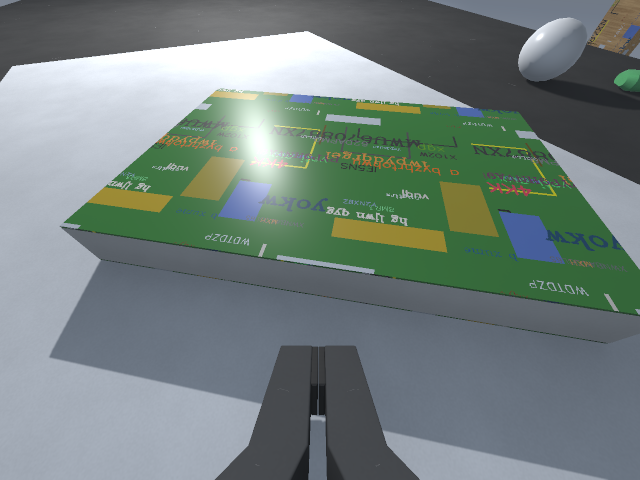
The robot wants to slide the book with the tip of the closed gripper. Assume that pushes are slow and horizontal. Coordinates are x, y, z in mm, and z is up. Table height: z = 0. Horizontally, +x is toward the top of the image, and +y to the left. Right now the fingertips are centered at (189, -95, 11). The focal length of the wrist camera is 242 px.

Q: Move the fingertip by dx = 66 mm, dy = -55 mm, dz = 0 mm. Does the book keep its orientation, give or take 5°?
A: No

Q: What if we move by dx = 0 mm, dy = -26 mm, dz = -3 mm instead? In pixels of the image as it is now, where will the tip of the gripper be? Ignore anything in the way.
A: (396, 362)

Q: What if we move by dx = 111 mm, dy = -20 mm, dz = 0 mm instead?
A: (351, 160)

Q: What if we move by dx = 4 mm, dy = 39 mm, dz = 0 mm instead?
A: (199, 345)
